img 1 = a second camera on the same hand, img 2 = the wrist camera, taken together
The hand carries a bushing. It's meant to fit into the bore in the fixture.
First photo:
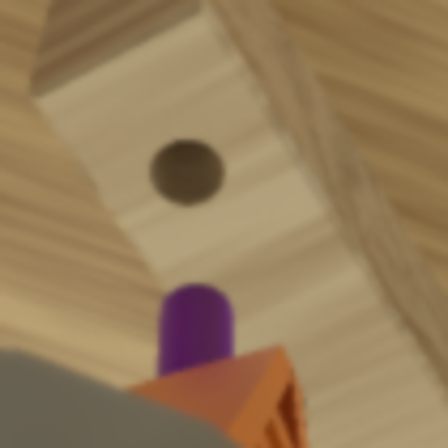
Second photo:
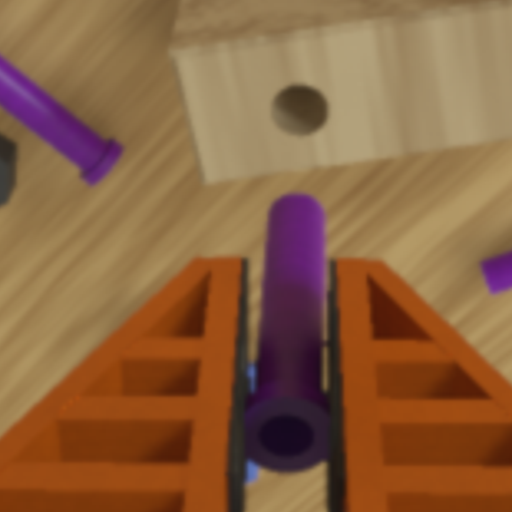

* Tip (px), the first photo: x=196, y=314
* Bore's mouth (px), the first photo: x=187, y=173
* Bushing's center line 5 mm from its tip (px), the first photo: x=196, y=348
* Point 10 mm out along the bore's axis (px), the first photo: x=185, y=223
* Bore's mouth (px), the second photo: x=299, y=110
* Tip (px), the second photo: x=296, y=217
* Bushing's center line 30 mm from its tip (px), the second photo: x=287, y=414
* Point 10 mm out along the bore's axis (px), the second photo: x=298, y=150
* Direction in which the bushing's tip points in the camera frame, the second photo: [0.01, -0.48, 0.88]
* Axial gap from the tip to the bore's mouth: 0.026 m
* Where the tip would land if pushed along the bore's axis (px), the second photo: x=298, y=102
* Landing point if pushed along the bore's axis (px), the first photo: x=198, y=168
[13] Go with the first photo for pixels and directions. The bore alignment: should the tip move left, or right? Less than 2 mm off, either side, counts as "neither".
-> neither
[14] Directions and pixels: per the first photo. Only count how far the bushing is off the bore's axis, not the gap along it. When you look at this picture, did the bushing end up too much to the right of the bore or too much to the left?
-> right
